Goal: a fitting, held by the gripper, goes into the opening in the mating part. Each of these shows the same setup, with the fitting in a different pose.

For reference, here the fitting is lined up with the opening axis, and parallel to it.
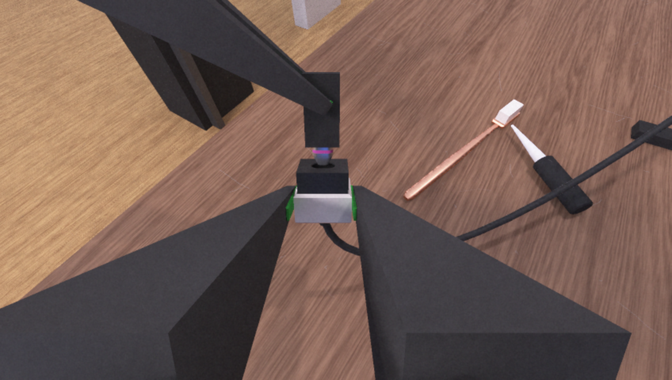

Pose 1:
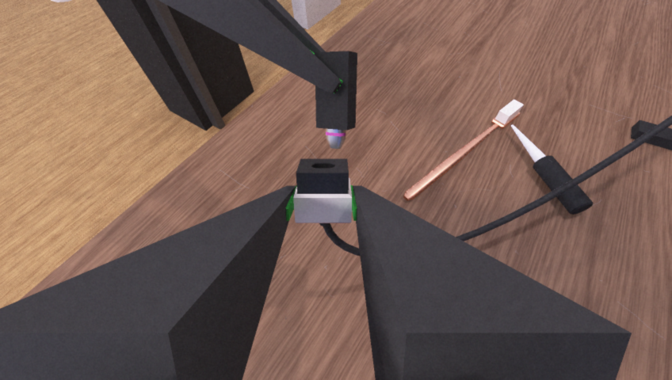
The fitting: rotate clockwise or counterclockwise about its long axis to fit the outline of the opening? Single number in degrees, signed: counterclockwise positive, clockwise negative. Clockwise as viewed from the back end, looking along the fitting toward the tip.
26

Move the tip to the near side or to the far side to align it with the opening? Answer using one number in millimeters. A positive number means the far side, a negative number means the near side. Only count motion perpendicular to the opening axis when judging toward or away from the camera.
0

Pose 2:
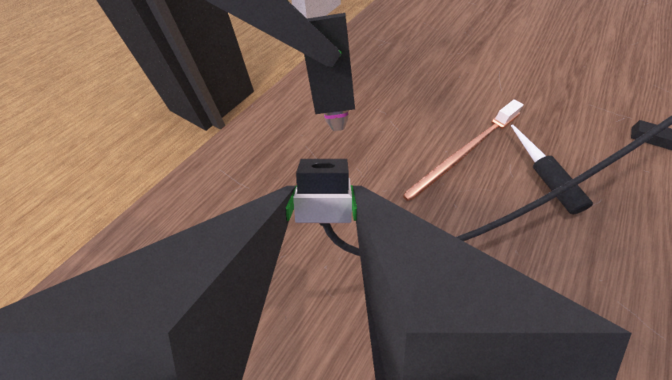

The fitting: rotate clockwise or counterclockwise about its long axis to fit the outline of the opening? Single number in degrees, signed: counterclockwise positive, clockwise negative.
2

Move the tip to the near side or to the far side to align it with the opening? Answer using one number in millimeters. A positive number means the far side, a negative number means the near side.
11

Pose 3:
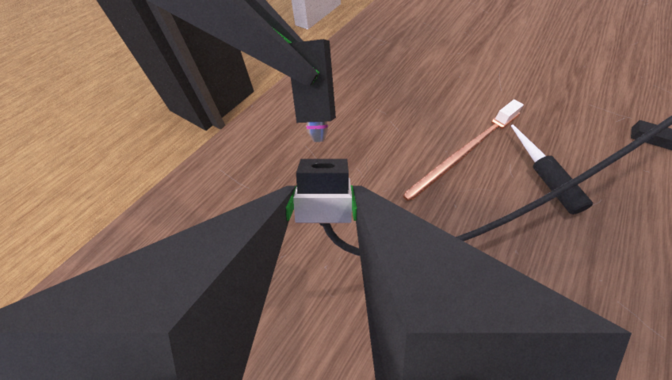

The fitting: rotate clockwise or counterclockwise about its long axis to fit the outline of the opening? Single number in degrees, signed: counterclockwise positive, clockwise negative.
14

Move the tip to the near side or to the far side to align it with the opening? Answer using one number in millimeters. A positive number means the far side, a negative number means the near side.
2

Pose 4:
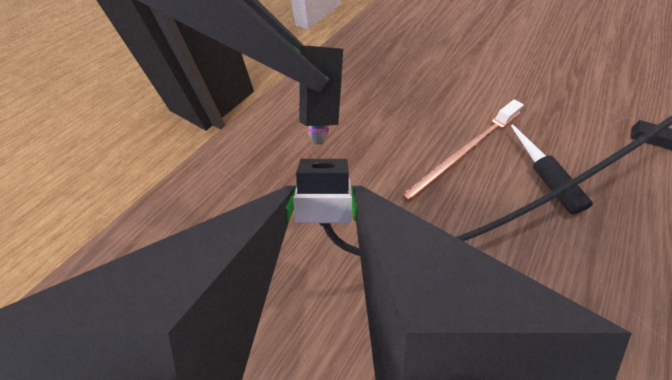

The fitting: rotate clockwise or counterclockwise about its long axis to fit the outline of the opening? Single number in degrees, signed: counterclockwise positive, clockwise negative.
-26

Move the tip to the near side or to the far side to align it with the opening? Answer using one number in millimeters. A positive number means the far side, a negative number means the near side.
-1

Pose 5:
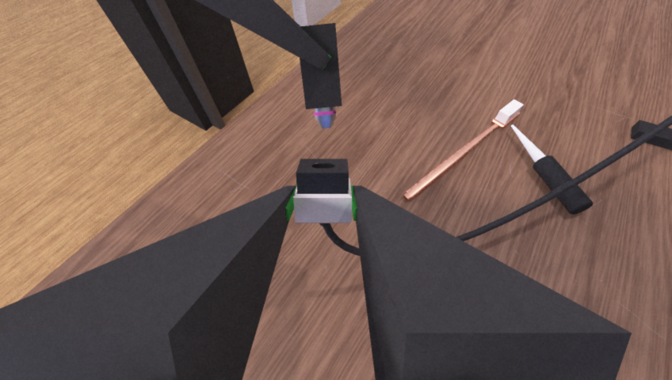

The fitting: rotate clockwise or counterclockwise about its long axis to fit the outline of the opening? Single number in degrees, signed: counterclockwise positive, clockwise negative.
0

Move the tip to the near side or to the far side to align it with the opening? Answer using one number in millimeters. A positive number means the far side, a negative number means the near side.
0

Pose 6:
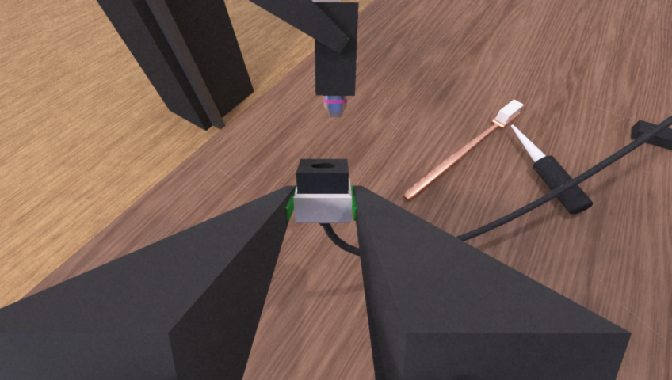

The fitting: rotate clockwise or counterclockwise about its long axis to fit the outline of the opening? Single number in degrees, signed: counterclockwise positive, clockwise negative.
0

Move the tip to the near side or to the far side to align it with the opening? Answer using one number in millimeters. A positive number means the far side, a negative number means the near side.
7
